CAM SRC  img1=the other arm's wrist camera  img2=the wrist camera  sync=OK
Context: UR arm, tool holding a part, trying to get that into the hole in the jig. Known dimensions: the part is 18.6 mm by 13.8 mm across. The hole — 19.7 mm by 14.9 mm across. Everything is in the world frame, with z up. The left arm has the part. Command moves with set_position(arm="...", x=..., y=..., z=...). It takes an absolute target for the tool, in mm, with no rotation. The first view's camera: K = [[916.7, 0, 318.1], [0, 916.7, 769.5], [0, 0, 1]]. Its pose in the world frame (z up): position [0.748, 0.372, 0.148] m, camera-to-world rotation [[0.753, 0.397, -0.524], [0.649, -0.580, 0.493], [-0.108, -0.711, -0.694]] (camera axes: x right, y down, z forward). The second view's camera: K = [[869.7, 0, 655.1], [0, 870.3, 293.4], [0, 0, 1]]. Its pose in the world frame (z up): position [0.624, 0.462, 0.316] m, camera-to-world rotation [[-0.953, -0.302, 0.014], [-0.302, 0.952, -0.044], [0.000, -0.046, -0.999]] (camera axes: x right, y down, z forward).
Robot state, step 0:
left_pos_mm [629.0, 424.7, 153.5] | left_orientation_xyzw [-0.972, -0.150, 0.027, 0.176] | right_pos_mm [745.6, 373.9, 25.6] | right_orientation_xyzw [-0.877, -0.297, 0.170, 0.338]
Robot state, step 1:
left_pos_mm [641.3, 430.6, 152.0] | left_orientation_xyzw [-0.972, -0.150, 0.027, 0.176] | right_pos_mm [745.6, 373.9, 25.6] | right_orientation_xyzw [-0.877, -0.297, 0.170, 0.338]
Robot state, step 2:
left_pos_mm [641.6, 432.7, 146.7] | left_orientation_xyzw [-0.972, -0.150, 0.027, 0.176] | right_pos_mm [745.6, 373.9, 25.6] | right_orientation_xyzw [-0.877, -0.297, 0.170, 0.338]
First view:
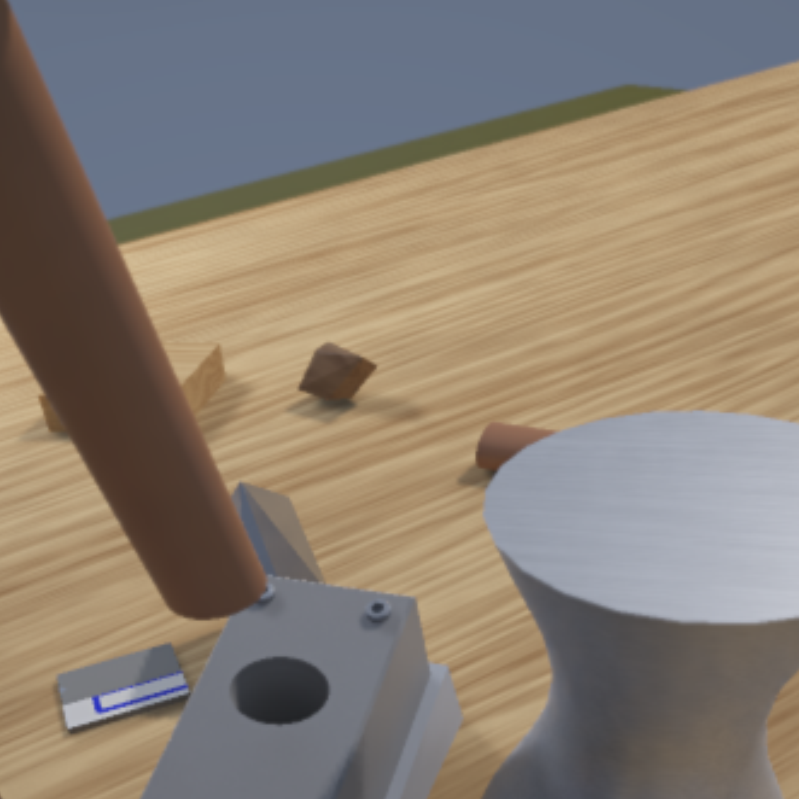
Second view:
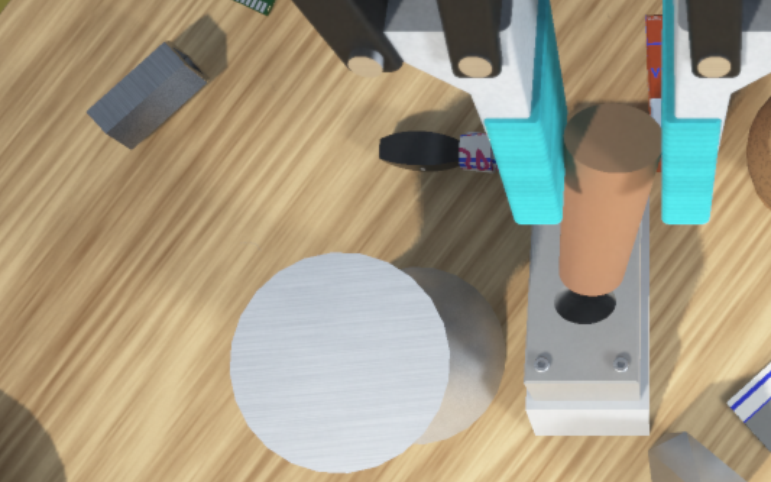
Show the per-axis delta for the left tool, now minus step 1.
[0.3, 2.1, -5.3]

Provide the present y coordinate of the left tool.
432.7

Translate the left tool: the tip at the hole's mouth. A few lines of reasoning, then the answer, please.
Now at [641.6, 432.7, 146.7]
Move by [1.5, 8.3, -26.2]
x: 641.6 + 1.5 = 643.1
y: 432.7 + 8.3 = 441.0
z: 146.7 - 26.2 = 120.5
=> set_position(arm="left", x=643.1, y=441.0, z=120.5)
